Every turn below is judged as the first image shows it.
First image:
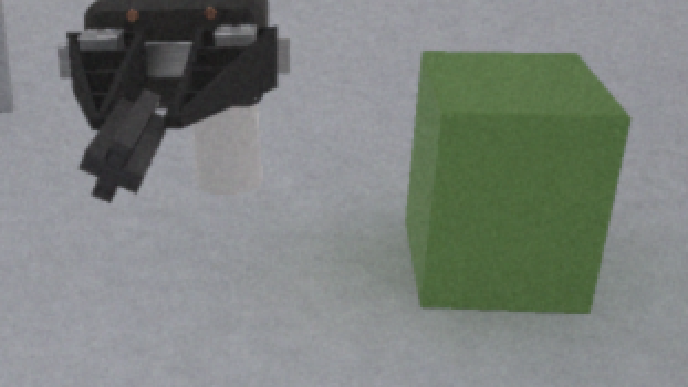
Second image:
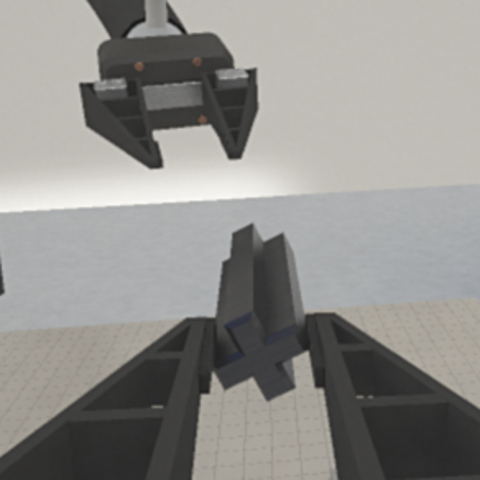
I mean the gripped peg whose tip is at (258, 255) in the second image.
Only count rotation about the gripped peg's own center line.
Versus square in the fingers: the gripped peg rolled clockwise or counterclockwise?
Clockwise
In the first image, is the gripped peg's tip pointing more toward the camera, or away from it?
Toward
